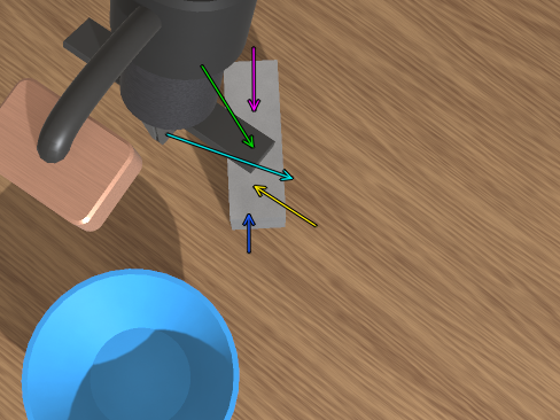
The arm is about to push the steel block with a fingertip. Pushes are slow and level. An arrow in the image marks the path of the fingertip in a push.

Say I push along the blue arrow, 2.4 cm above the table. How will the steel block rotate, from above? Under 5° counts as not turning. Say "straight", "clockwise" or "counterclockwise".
straight
